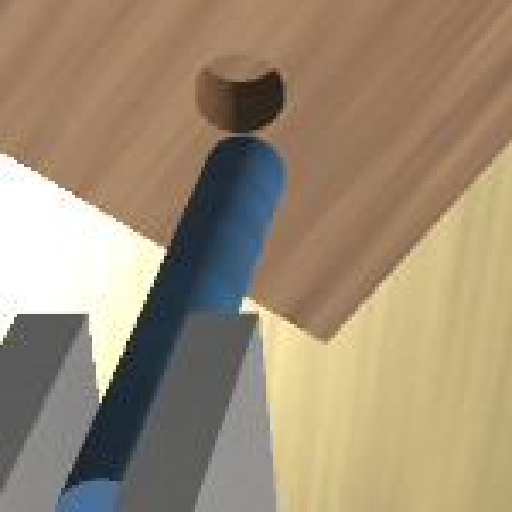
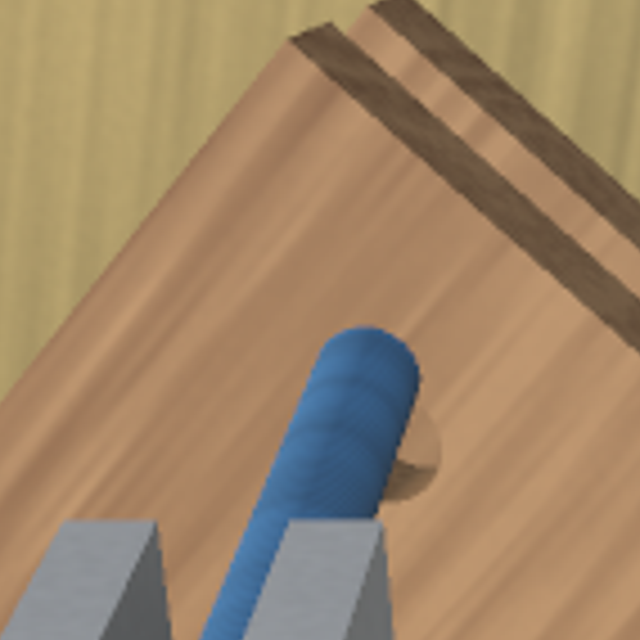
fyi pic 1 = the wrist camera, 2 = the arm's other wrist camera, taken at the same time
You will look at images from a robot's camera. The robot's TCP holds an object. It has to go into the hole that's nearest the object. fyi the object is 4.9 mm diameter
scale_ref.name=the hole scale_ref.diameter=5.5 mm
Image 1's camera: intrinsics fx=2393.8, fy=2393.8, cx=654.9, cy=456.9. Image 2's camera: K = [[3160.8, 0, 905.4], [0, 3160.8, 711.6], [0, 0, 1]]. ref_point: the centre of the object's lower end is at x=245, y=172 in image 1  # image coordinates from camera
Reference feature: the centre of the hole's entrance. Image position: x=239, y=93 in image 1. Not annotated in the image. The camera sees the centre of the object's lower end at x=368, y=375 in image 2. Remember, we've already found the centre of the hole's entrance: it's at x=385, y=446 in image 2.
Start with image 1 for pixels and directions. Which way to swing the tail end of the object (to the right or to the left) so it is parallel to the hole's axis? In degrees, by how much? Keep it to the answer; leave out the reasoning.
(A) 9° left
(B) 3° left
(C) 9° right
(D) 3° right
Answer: C
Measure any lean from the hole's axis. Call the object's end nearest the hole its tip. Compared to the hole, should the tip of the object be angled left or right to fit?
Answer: Left.
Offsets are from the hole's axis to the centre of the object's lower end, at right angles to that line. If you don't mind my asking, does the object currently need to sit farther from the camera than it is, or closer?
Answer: closer
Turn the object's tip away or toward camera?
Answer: toward
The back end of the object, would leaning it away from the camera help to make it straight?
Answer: Yes
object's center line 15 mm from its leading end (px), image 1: x=204, y=275
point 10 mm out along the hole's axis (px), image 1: x=240, y=180
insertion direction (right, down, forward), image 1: [-0.14, -0.62, 0.77]
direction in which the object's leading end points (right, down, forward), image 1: [0.00, -0.49, 0.87]
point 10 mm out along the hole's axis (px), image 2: x=320, y=503
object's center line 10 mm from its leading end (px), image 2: x=334, y=465
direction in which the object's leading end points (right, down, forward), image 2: [0.00, -0.49, 0.87]
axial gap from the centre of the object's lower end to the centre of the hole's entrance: 2.4 mm
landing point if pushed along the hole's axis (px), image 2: x=383, y=363
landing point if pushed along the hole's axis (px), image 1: x=244, y=151
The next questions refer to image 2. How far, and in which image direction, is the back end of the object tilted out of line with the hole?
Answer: 8° to the right
